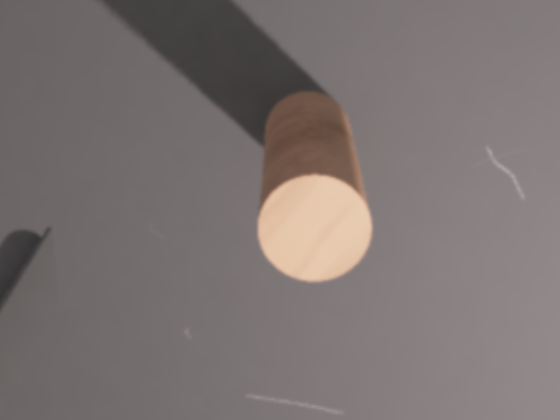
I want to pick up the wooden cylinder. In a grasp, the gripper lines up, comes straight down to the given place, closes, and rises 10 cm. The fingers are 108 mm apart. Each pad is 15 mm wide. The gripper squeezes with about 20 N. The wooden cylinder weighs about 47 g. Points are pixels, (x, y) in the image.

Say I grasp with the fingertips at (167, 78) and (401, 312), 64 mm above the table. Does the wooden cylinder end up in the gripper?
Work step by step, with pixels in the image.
Way in: clear.
The fingers overlap it by 32 mm from their tips.
Width at the pads: 32 mm
Once gripped, the pads press on it head-on.
Weight: about 47 g
Center of mass: (310, 173), 8 mm horizontally from the middle of where it's gripped
The pads can hold that.
Answer: Yes
